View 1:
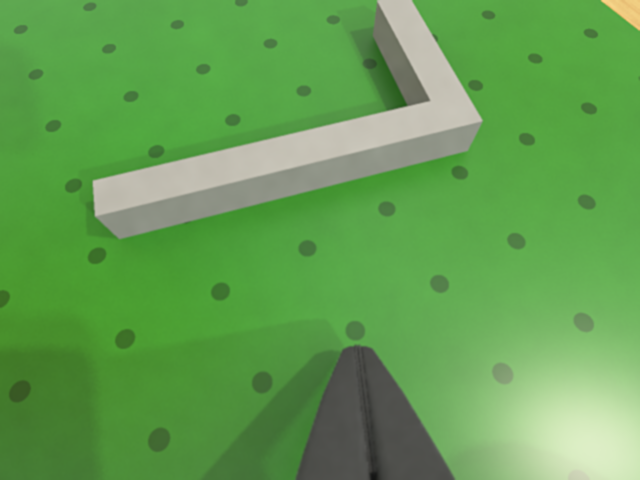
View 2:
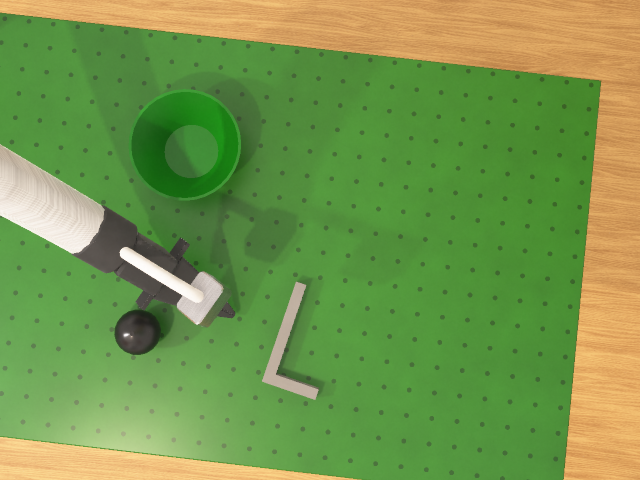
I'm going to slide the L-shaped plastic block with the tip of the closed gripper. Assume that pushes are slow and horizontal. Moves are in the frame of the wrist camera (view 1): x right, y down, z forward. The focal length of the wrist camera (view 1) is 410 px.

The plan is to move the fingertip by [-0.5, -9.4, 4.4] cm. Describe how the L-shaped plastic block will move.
It slides along with almost no turn.
